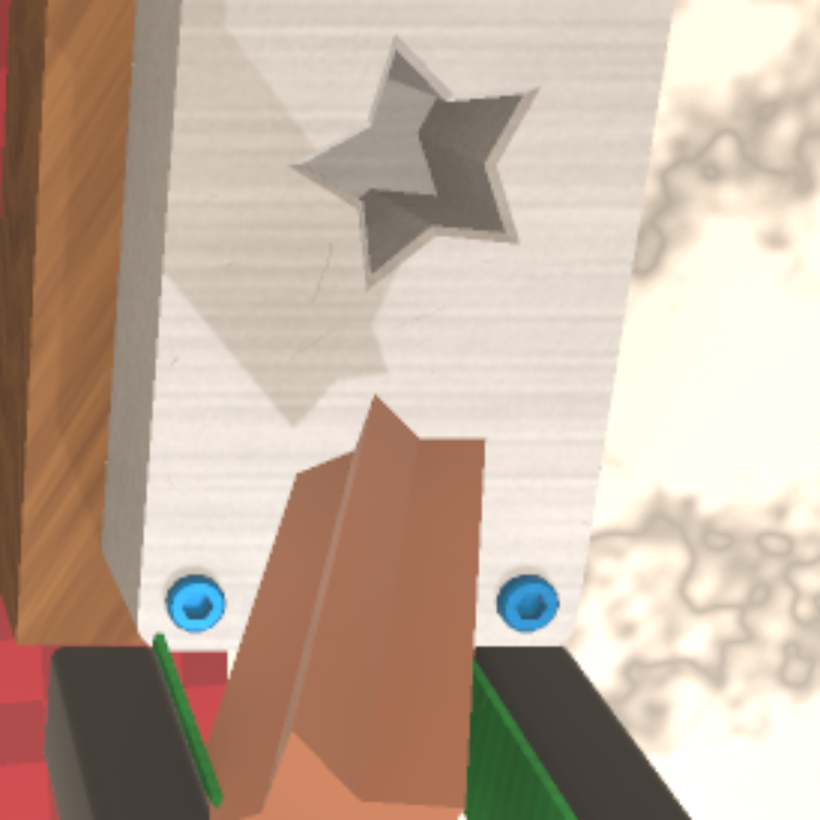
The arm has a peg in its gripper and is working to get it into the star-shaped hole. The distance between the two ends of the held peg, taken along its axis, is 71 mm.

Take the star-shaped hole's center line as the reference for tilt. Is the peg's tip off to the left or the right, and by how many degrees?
The right, 20°
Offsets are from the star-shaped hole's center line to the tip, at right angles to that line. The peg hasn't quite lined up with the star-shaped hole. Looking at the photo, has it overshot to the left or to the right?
It has overshot to the left.
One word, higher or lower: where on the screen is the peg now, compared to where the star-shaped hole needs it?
lower
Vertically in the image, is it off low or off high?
Low
